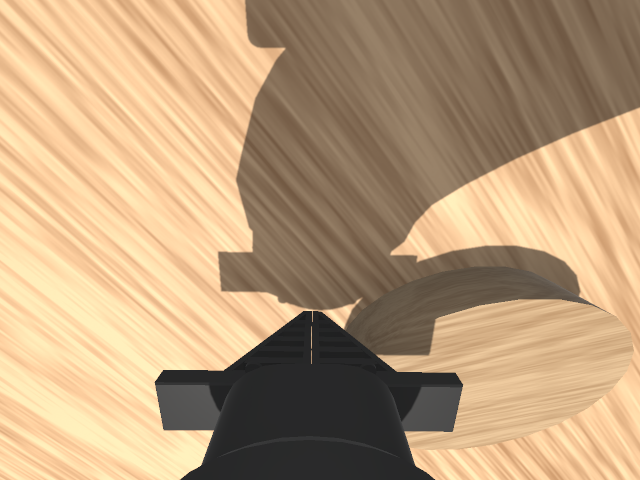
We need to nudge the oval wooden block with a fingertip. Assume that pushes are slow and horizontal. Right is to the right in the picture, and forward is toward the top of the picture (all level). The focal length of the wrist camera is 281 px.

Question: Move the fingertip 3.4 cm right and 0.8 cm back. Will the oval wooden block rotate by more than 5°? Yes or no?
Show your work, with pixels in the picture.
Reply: The push goes from (312, 317) to (381, 330).
In the picture, it goes mostly right.
The center of mass is at (466, 355). Projected to the push's height, it's at (459, 345).
The push's line passes through the center of mass.
Pushing right, through the center of mass, slides it with almost no turn.
Answer: No

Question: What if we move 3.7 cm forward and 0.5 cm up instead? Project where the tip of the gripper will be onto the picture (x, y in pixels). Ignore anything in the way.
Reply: (311, 248)

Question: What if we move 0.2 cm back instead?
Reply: (312, 321)
